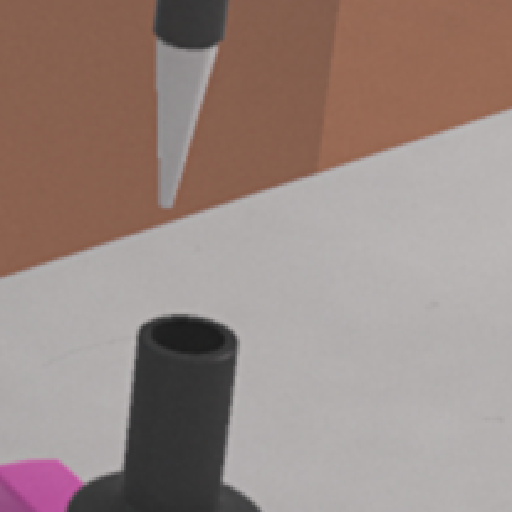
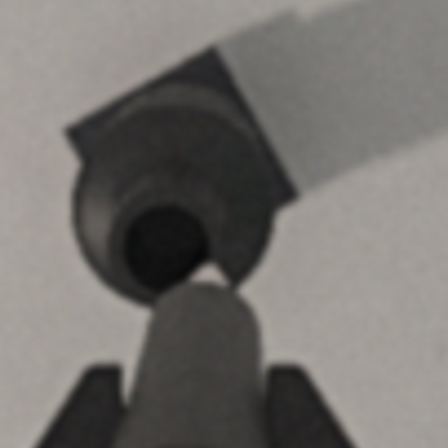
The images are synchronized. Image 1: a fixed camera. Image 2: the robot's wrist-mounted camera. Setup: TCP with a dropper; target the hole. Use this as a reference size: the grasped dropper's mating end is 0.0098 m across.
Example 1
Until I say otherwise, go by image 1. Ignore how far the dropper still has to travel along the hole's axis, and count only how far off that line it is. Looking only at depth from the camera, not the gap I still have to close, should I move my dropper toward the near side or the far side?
Toward the far side.
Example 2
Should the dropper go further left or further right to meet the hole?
right
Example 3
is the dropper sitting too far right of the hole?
no
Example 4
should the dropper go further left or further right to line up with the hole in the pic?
further right
